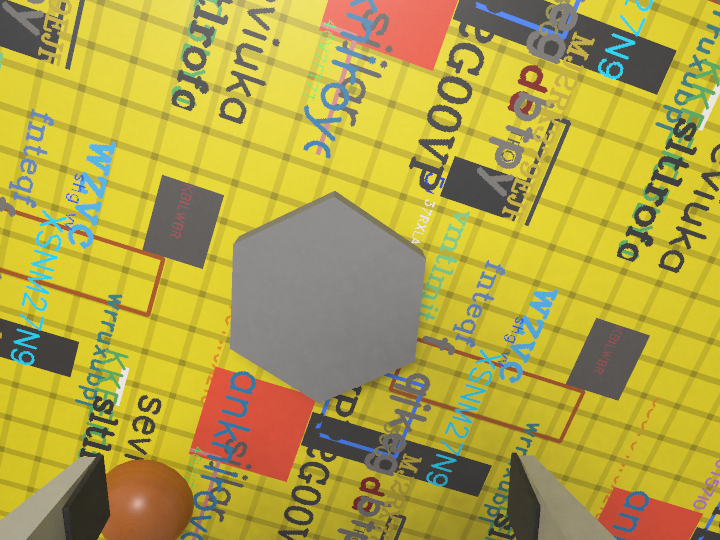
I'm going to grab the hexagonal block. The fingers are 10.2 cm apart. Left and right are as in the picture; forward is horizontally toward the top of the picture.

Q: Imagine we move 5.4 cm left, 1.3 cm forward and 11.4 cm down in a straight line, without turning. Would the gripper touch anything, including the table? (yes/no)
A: yes
